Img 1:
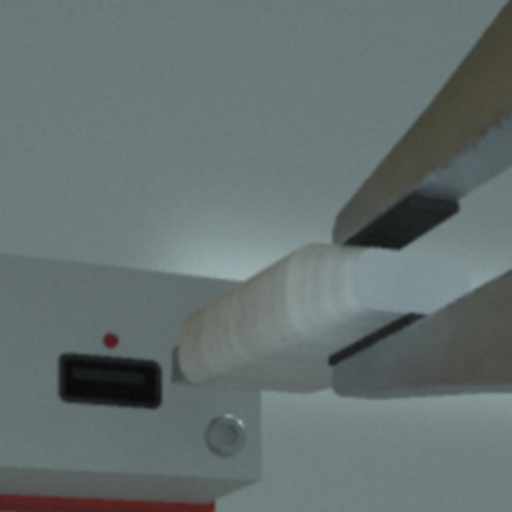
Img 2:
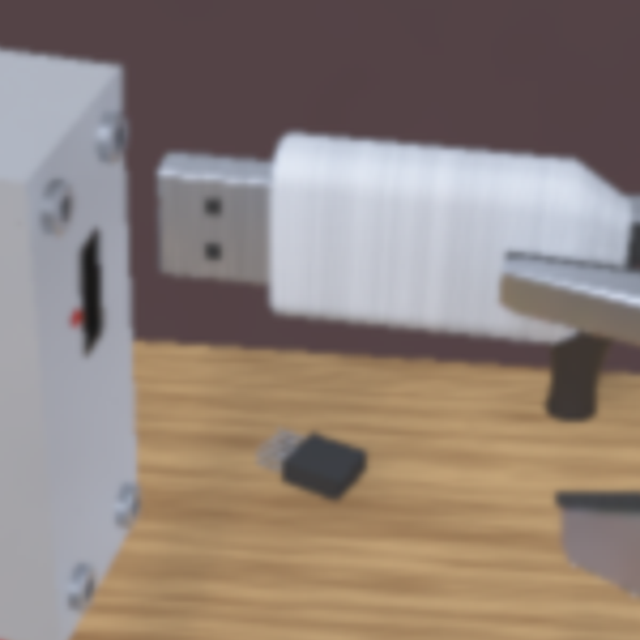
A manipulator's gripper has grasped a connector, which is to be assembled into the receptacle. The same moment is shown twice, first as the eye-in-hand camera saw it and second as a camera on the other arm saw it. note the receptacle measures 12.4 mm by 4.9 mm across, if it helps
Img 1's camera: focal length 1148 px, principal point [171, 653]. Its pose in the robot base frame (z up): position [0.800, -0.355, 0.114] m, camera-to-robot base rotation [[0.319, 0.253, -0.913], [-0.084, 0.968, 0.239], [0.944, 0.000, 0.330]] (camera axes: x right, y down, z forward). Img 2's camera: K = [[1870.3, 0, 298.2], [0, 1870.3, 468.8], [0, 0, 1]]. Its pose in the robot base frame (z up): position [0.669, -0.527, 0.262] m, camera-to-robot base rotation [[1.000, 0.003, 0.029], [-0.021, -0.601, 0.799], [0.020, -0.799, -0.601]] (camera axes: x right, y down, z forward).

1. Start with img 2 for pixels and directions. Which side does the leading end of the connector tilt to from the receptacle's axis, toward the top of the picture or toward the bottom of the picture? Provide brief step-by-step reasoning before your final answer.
Leading end at [163, 213]
30 mm back along its center line: [451, 241]
If it were straight, that would be at [447, 256]
The difference has a component of 16.1 px toward the top of the picture
At about 9.94 px/mm, that's 16.1 / 9.94 = 1.6 mm
Its back end leans asin(1.6 / 30) = 3° that way, so its leading end points toward the bottom of the picture
=> down

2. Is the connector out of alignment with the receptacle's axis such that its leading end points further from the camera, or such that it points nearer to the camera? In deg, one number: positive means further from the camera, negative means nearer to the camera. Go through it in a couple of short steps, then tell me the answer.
If it were straight, the connector would be seen about 73° from end-on
It's seen about 79° from end-on
Its back end leans 79 - 73 = 6° further from the camera, so its leading end points nearer to the camera
=> -6

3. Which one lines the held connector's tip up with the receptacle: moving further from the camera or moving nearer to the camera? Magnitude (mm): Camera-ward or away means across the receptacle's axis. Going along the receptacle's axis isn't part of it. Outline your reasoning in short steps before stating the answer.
Img 2: leading end at [163, 213], receptacle at [91, 293]
Img 1: leading end at [216, 369], receptacle at [110, 381]
Let g be the gap along the axis, d the offset away from img 2's camera, and s the offset downward in img 2
s ≈ -9.5 mm
In img 2 it looks 6.1 mm out along the axis: 0.95 g + 0.32 d + 0.01 s = 6.1
In img 1 it looks 10.9 mm out along the axis: 0.38 g - 0.9 d - 0.23 s = 10.9
Solving: g = 8.6 mm, d = -6.1 mm
=> 6.1 mm further
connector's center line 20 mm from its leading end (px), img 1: [282, 341]
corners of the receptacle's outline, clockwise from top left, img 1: [64, 358], [155, 366], [156, 403], [64, 396]
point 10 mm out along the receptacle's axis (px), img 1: [133, 360]
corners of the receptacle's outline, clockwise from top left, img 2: [96, 232], [101, 329], [86, 352], [80, 254]
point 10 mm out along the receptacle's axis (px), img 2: [179, 307]
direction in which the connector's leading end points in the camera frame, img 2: [-0.99, -0.11, 0.11]
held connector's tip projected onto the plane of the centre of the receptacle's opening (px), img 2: [85, 201]
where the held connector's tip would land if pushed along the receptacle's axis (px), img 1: [192, 386]

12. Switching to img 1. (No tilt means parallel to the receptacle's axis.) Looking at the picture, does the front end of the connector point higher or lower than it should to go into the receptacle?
higher

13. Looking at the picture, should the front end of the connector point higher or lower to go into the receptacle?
lower
